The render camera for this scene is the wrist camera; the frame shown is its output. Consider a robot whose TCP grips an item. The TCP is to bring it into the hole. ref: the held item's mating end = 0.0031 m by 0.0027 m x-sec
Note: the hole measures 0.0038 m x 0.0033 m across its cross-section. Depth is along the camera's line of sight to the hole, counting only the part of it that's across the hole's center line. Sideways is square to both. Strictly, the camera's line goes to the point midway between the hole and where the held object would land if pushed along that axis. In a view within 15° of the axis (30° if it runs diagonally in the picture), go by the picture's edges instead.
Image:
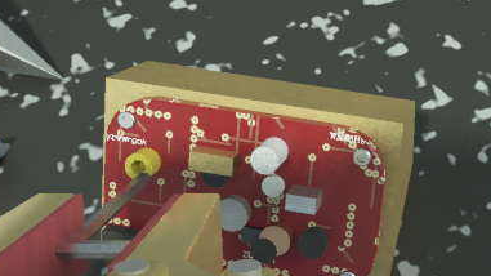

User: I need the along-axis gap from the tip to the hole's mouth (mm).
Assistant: 1.3 mm

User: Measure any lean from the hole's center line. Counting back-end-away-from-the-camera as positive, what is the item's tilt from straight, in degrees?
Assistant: -7.4 degrees

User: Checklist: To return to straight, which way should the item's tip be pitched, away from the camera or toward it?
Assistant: The tip should be pitched 7.4° toward the camera.

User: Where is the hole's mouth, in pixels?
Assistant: (138, 167)

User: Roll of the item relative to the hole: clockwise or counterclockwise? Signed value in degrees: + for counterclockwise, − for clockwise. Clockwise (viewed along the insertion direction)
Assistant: 7.2

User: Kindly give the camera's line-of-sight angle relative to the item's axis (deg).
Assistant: 23.7°

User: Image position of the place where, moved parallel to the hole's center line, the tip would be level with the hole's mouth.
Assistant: (147, 176)

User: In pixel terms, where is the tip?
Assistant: (144, 178)

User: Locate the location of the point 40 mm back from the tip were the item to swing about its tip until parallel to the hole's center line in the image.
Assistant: (46, 249)

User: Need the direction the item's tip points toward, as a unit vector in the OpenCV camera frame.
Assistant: [0.00, -0.20, 0.98]

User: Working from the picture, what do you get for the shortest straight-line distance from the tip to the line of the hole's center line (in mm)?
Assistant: 2.8 mm

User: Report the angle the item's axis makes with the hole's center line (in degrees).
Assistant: 7.9°
